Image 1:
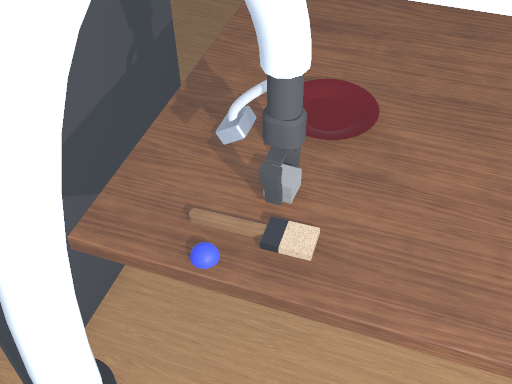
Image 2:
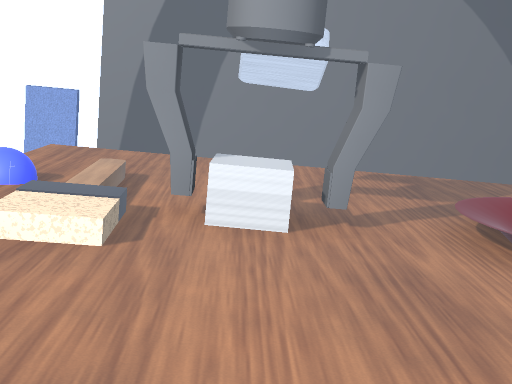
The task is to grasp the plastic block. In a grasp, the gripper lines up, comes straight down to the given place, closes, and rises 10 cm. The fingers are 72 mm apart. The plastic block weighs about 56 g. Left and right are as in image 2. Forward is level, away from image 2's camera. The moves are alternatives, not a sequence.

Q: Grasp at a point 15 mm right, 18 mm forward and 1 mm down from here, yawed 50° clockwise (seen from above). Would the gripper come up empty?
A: Yes.

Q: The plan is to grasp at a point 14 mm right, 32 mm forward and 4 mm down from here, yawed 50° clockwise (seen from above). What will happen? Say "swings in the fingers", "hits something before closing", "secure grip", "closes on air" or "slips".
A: slips

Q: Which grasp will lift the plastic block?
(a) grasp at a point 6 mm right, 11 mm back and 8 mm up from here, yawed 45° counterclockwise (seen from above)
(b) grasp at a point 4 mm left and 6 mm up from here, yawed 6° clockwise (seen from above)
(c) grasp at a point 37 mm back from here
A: (b)

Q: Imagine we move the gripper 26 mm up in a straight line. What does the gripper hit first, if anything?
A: Nothing

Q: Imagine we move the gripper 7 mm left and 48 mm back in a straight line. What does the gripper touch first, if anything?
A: Nothing

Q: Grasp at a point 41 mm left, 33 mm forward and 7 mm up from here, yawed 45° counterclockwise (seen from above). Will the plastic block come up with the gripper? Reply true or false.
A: false

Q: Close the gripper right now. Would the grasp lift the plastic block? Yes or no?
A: Yes

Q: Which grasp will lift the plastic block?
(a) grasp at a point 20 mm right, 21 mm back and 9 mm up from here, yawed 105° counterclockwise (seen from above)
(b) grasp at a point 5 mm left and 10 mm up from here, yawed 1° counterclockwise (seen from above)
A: (b)

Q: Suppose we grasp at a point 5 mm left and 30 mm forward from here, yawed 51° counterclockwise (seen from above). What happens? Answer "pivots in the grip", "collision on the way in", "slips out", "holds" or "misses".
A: collision on the way in

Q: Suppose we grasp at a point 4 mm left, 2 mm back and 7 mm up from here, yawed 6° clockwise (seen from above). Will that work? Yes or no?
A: Yes

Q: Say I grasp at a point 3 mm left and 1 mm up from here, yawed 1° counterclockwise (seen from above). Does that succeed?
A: Yes

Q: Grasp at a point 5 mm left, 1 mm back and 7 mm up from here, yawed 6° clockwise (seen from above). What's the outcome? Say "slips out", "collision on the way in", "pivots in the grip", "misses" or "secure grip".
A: secure grip
